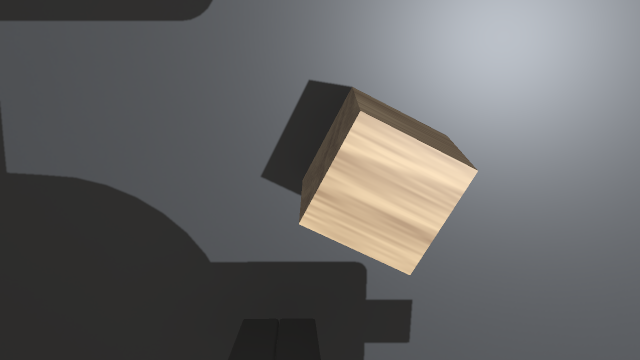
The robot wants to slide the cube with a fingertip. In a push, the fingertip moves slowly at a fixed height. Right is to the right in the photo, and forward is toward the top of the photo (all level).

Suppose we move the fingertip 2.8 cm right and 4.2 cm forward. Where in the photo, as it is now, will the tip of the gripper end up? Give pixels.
(403, 195)

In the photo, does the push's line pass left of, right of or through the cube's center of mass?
Right of it

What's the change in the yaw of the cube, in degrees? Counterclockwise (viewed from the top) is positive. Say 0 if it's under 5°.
27

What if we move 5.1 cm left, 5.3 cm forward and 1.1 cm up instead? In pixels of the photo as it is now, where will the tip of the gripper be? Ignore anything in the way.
(3, 160)
